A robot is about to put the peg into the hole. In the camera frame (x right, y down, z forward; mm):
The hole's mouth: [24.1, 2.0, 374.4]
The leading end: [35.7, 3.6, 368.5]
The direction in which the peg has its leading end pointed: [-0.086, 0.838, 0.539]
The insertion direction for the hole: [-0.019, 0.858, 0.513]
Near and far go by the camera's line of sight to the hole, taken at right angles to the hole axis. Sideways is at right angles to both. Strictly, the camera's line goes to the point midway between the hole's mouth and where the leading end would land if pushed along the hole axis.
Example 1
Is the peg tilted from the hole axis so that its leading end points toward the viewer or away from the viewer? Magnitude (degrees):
away, 1 degree
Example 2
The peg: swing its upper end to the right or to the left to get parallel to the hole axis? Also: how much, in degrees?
left, 4 degrees
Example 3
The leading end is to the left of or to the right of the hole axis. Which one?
right
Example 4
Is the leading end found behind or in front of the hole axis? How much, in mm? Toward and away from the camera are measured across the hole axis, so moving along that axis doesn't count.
in front, 4.6 mm
